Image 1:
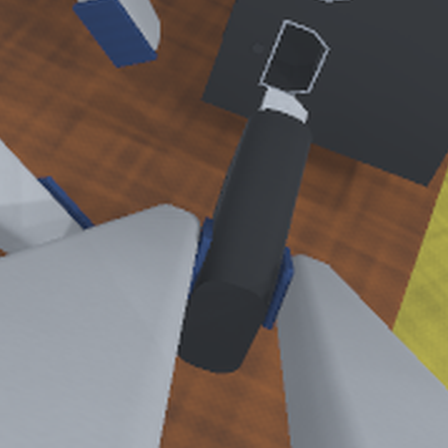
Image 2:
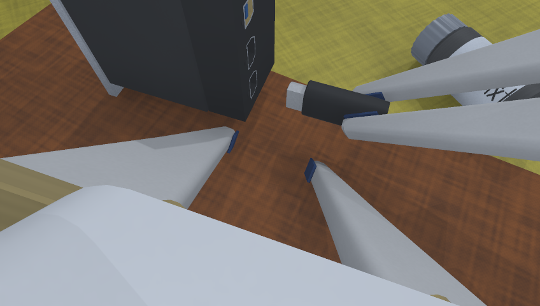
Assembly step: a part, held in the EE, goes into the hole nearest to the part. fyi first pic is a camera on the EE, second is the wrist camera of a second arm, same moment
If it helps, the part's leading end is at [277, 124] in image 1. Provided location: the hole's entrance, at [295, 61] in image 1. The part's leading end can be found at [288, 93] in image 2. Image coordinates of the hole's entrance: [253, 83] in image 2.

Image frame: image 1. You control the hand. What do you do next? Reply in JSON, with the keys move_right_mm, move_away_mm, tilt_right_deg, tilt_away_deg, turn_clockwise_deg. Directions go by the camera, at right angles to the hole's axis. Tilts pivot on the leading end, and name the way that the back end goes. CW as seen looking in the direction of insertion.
{"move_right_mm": 0.0, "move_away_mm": 0.0, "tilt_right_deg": 0, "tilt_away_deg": 0, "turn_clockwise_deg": 0}
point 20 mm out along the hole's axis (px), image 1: [275, 131]
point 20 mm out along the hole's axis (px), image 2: [292, 94]
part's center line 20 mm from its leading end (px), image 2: [329, 104]
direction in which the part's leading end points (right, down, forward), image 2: [-0.94, -0.29, 0.17]
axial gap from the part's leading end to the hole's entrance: 17.9 mm
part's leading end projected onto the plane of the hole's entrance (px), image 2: [253, 83]
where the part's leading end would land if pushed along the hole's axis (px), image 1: [295, 61]
